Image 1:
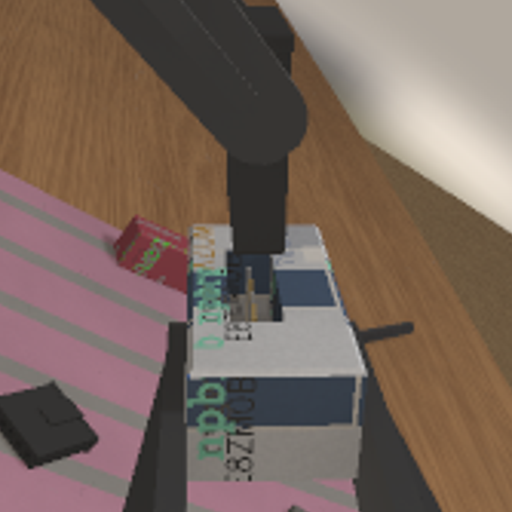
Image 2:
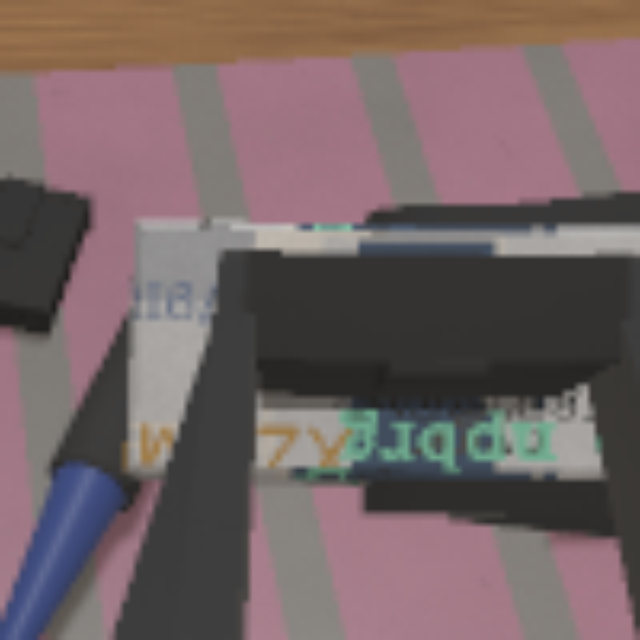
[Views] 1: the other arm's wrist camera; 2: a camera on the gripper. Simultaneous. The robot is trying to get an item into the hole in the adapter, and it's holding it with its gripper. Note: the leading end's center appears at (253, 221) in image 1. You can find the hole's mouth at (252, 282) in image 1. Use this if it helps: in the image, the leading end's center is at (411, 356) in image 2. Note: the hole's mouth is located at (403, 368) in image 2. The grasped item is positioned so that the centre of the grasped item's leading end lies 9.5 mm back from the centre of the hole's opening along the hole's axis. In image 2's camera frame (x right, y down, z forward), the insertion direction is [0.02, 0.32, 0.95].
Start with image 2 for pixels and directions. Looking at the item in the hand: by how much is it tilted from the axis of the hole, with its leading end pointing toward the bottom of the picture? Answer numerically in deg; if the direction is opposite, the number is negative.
0.0
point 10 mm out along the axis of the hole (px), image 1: (253, 217)
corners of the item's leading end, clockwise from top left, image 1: (227, 192), (270, 192), (285, 254), (233, 254)
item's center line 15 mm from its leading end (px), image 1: (255, 118)
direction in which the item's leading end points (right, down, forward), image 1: [0.00, 0.95, 0.30]
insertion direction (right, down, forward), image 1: [0.00, 0.95, 0.30]
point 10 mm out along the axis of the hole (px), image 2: (411, 355)
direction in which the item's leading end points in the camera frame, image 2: [0.02, 0.32, 0.95]
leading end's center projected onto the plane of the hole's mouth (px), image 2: (403, 368)
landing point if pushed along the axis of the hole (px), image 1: (252, 282)
